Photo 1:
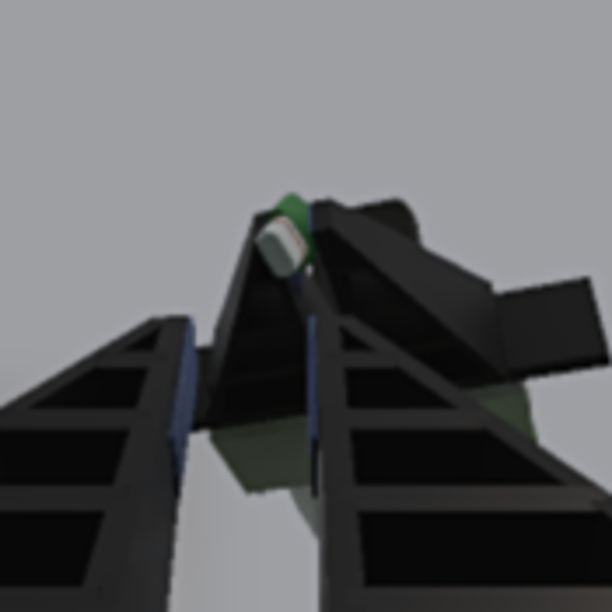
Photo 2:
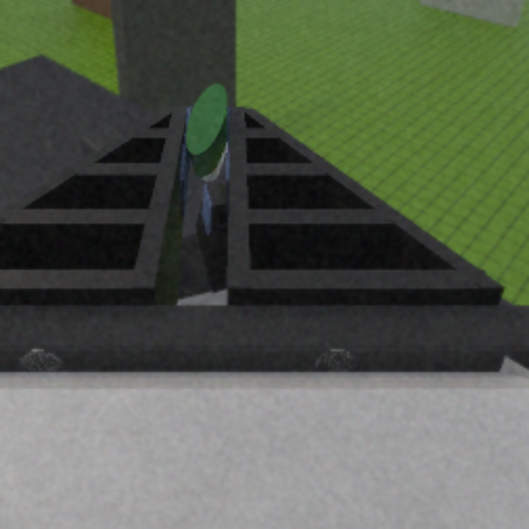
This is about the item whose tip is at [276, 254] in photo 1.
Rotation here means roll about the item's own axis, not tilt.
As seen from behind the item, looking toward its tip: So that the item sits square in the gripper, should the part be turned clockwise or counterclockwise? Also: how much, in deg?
counterclockwise, 19 deg

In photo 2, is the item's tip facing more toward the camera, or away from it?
away

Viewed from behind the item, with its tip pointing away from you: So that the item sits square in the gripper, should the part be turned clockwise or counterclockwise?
counterclockwise

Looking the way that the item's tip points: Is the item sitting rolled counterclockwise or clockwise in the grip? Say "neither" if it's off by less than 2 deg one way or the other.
clockwise

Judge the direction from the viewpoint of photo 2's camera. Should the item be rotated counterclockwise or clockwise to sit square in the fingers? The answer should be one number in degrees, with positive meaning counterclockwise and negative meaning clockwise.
19
